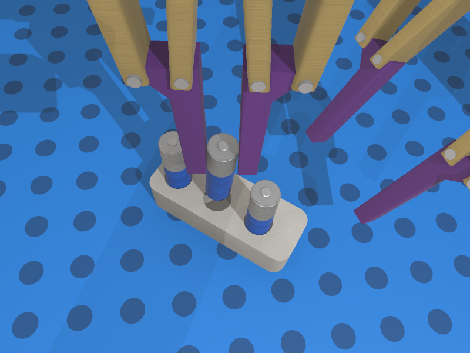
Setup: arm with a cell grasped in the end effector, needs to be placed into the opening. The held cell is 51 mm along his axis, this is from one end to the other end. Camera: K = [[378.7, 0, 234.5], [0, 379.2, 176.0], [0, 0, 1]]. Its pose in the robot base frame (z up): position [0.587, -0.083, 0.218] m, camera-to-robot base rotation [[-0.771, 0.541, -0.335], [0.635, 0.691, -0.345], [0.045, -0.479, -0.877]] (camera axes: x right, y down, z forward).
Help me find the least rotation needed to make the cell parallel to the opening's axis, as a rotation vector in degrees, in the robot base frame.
[5, -1, 0]

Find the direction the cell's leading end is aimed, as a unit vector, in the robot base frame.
[-0.02, -0.09, -1.00]

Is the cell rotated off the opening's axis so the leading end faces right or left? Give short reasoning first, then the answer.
Leading end at [218, 189]
50 mm back along its center line: [223, 146]
If it were straight, that would be at [218, 138]
The difference has a component of 4.6 px right
At about 2.27 px/mm, that's 4.6 / 2.27 = 2.0 mm
Its rear end leans asin(2.0 / 50) = 2° that way, so its leading end points left
=> Left

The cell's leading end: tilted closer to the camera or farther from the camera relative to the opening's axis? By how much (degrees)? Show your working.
If it were straight, the cell would be seen about 27° from end-on
It's seen about 22° from end-on
Its rear end leans 27 - 22 = 5° closer to the camera, so its leading end points farther from the camera
=> Farther, 5°

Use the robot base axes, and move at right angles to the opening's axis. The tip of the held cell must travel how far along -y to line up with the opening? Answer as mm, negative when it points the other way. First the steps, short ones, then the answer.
Move right ≈ -0.3 mm, along [-0.78, 0.63, 0.00]
Move farther from the camera ≈ -3.3 mm, along [-0.63, -0.78, 0.00]
y: -0.3 × 0.63 + -3.3 × -0.78 = 2.4 mm
=> -2.4

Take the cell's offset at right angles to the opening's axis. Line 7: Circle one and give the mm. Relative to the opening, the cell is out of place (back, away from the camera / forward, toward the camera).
Back, away from the camera, 3.3 mm

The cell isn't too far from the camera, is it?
Yes, it is.
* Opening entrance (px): [217, 198]
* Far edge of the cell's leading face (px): [218, 177]
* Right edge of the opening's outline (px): [231, 198]
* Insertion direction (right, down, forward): [-0.04, 0.48, 0.88]
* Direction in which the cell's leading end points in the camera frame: [-0.09, 0.40, 0.91]
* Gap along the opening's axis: 5.0 mm
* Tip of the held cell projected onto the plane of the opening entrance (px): [218, 193]
